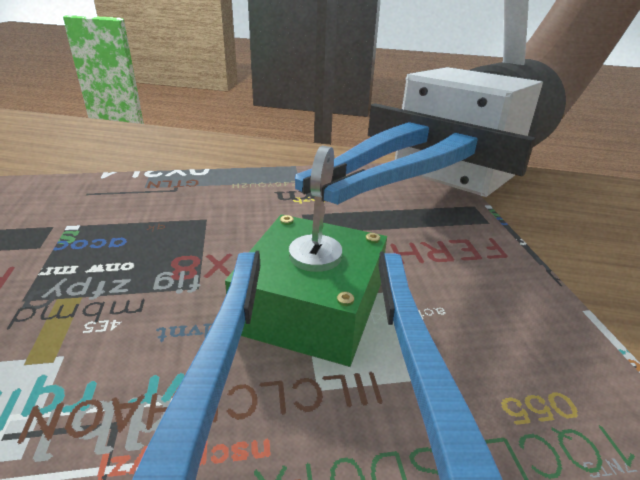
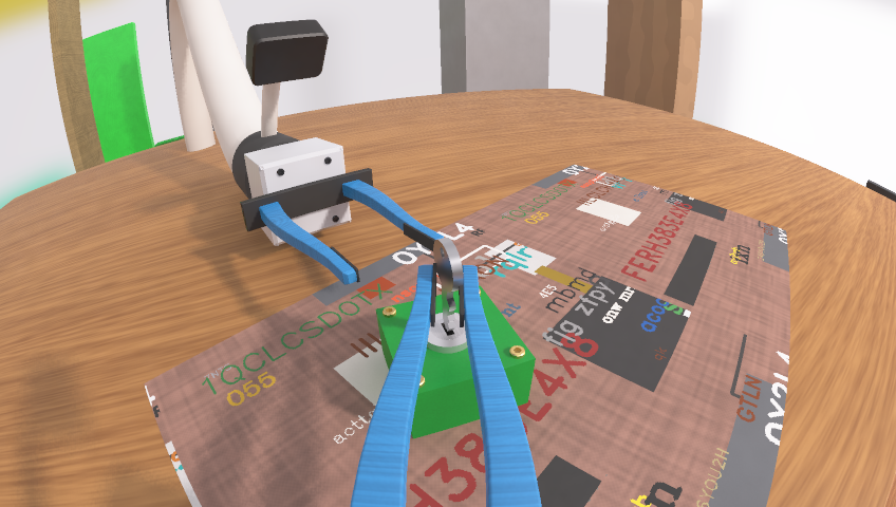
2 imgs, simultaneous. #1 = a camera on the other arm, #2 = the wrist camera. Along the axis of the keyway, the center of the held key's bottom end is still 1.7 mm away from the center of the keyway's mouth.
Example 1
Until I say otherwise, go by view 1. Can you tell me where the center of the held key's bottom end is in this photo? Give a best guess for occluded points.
x=317, y=242
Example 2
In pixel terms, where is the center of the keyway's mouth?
x=315, y=248
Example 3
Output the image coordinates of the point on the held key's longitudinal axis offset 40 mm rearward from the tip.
x=324, y=151
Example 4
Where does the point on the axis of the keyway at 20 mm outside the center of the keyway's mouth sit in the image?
x=317, y=207
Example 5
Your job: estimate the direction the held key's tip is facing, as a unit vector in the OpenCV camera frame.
[-0.07, 0.86, 0.51]
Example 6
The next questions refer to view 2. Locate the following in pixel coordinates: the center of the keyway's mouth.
x=447, y=328
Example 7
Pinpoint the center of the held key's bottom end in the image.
x=449, y=328
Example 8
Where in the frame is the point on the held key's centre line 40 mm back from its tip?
x=447, y=246
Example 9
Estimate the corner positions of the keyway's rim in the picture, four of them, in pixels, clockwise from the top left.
x=440, y=323, x=448, y=321, x=455, y=334, x=447, y=335
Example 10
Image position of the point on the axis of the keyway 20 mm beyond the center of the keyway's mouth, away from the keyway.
x=446, y=289
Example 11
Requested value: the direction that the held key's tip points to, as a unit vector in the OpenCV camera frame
[0.03, 0.83, 0.55]
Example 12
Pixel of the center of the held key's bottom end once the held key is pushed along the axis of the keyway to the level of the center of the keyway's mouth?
x=449, y=331
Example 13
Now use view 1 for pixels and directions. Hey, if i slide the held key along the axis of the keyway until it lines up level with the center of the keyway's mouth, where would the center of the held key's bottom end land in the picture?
x=316, y=246
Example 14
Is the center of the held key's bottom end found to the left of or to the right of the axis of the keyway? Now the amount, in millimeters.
Right, 0.5 mm
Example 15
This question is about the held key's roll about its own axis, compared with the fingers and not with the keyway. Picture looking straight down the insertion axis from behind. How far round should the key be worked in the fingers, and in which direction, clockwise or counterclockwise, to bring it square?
22° clockwise
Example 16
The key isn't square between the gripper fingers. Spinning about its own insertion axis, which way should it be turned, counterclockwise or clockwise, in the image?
clockwise
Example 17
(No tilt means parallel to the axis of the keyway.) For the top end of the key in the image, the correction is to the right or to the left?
left
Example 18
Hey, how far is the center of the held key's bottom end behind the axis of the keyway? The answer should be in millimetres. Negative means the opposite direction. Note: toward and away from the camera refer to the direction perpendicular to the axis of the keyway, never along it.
2.0
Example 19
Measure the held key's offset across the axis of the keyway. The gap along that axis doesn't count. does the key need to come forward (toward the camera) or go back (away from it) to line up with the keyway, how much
forward, 2.0 mm
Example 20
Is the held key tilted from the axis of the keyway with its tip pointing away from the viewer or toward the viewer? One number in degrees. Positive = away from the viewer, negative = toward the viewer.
-3
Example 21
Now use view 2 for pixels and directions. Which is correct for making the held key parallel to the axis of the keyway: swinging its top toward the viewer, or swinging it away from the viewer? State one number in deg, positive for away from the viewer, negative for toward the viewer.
4
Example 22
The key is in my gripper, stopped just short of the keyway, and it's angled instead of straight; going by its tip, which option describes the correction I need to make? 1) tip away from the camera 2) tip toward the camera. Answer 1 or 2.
2
